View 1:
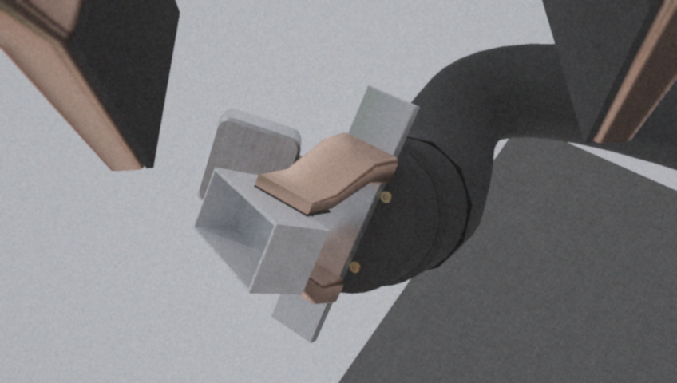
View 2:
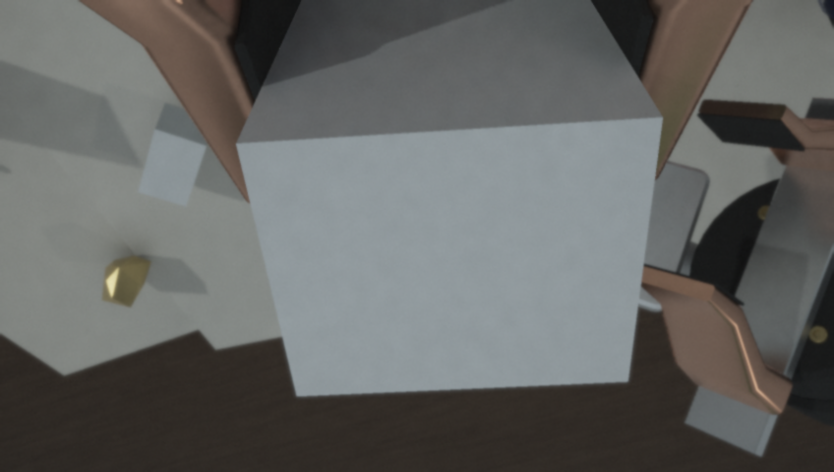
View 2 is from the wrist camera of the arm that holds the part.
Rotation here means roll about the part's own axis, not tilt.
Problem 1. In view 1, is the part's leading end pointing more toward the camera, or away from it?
toward
